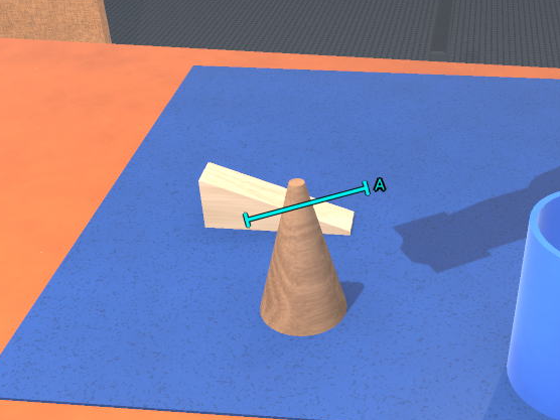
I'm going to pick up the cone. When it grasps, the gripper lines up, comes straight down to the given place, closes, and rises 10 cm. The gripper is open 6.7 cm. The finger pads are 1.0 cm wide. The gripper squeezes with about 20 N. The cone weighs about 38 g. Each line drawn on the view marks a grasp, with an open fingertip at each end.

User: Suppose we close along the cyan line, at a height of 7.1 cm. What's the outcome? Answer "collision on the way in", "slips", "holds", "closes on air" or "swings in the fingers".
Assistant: holds
